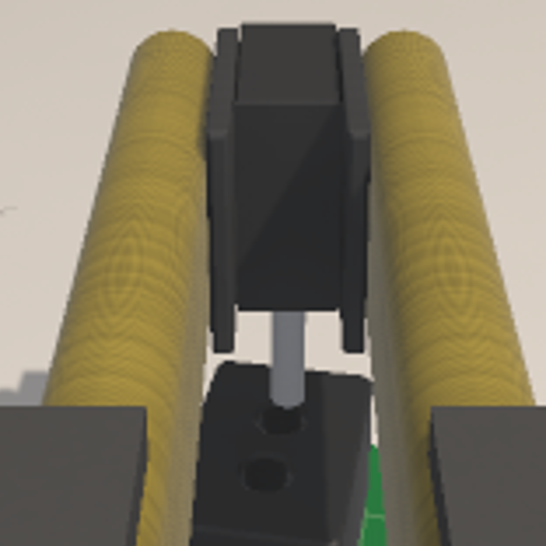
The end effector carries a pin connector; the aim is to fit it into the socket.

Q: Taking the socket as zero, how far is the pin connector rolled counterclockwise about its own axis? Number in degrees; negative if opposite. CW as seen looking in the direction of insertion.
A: 10
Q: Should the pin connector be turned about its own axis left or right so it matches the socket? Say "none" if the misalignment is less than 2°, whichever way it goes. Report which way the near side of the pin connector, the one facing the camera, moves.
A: Left
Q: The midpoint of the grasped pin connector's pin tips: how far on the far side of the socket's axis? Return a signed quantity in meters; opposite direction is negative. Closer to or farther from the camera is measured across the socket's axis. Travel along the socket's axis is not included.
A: 0.0053
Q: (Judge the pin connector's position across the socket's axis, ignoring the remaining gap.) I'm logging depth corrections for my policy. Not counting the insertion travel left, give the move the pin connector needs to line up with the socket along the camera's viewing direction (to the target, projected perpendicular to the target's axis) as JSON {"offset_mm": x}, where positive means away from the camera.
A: {"offset_mm": -5.3}
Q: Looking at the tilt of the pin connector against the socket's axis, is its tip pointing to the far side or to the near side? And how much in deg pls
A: 0°
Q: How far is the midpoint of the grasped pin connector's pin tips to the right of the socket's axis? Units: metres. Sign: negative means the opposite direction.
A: 0.0014
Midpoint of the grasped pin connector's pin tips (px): x=288, y=370
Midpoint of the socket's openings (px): x=273, y=443
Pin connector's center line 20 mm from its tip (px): x=288, y=195
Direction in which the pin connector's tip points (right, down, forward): [0.00, 0.90, 0.43]
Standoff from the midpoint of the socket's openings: 0.0045 m
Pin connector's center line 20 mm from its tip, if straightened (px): x=288, y=195
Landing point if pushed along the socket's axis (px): x=288, y=407
